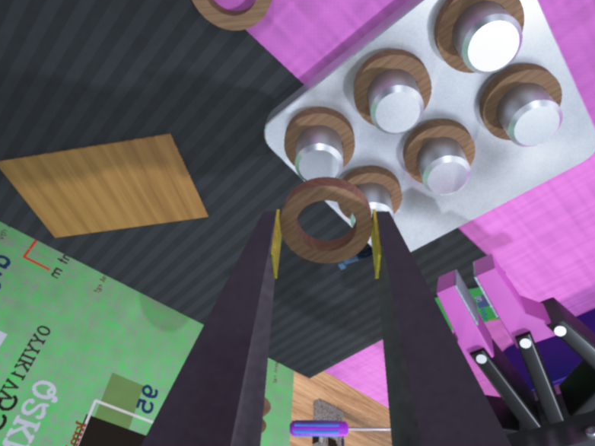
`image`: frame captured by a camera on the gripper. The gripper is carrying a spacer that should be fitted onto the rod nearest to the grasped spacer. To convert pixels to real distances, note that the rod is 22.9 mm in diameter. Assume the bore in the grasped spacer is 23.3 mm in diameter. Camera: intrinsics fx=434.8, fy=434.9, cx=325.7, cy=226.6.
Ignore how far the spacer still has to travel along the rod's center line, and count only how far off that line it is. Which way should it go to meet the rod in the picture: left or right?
Left

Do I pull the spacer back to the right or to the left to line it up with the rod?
left

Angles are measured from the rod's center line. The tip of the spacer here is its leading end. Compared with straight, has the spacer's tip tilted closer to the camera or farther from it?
Farther from the camera.

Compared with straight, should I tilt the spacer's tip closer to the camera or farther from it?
Closer to the camera.

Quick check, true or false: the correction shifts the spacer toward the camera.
False

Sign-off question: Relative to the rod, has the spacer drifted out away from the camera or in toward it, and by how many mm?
In toward the camera, 2.4 mm

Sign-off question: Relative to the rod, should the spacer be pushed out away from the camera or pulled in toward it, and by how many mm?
Out away from the camera, 2.4 mm
